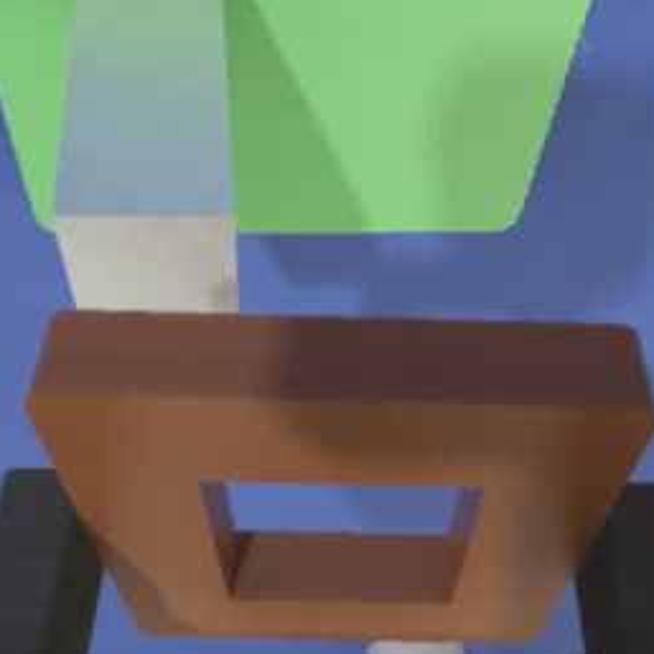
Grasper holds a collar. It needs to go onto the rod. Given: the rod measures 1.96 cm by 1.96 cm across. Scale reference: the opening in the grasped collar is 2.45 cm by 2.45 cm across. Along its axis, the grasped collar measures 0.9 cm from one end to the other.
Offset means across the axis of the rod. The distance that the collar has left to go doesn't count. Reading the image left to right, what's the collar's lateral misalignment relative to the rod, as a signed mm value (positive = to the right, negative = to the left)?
+20 mm
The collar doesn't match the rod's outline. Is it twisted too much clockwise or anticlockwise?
anticlockwise
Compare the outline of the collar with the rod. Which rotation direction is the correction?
Clockwise
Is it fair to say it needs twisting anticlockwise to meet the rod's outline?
No
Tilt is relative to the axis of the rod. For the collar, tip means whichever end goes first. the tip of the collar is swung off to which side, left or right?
right
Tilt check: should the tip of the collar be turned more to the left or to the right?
left
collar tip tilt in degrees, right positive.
7
